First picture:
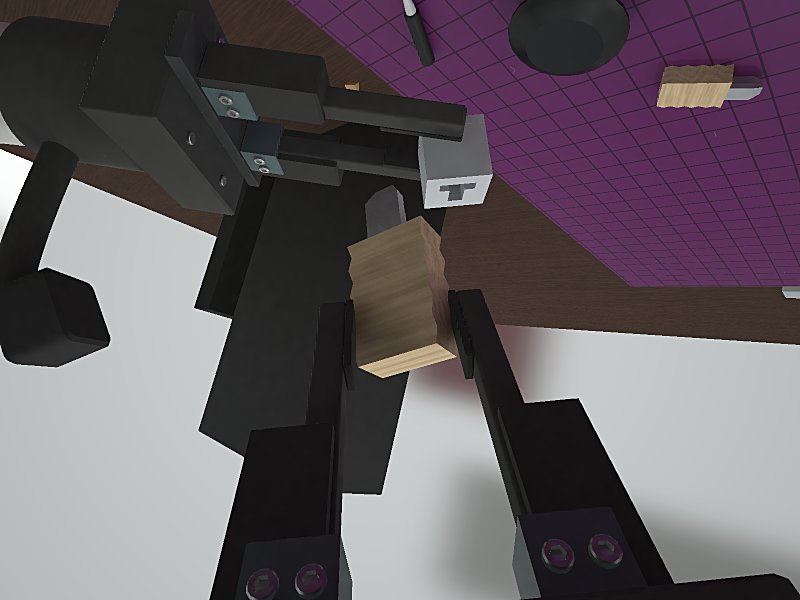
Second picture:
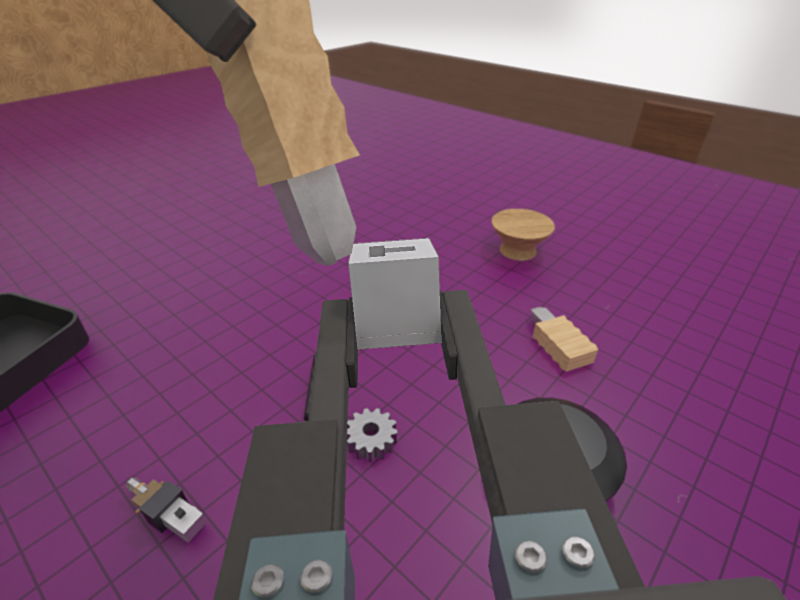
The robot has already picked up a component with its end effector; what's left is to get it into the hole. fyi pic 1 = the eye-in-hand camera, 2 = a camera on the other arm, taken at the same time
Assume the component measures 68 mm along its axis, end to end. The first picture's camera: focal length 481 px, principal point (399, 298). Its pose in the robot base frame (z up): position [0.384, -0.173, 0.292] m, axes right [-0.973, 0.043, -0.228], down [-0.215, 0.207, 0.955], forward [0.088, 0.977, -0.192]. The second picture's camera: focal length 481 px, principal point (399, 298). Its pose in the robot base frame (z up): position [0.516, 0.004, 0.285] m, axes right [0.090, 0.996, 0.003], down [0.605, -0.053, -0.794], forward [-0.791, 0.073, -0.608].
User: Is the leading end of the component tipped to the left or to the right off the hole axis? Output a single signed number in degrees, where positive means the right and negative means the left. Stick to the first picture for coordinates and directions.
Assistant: -2
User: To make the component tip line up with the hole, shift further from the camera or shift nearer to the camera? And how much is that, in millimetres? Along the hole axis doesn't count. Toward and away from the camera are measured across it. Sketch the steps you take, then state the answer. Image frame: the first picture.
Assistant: The first picture: leading end at (388, 194), hole at (456, 192)
The second picture: leading end at (336, 258), hole at (392, 250)
Let g be the gap along the axis, d the offset away from the first picture's camera, and s the offset to the right in the first picture
s ≈ -26.6 mm
In the first picture it looks -3.5 mm out along the axis: 0.9 g + 0.43 d + 0.03 s = -3.5
In the second picture it looks -14.1 mm across the axis (right is positive): 0.99 d - 0.11 s = -14.1
Solving: g = 5.2 mm, d = -17.2 mm
Answer: further, 17.2 mm
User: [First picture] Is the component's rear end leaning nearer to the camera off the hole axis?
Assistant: yes
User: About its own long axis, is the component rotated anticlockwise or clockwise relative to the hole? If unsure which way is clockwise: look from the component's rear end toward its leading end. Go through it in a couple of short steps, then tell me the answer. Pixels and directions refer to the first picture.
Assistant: Across its leading end, its midline runs from (380, 198) to (397, 190)
Matched to the hole, that would run from (378, 195) to (398, 193)
So it's rolled about 28° anticlockwise
Answer: anticlockwise
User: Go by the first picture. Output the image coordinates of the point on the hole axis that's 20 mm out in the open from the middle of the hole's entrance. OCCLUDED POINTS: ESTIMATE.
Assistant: (462, 237)
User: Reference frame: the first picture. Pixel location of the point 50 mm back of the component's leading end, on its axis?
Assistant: (401, 311)
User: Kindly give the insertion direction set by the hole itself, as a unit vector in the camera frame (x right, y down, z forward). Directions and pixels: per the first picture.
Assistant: [-0.09, -0.96, 0.25]
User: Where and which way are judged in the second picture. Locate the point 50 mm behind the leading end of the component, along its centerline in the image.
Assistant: (259, 48)
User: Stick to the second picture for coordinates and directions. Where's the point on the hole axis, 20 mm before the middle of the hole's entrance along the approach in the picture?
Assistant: (387, 184)
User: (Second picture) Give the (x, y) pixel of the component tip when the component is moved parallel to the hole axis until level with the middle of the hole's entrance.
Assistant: (338, 279)
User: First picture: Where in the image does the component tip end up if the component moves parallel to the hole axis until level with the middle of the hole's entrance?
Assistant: (387, 181)
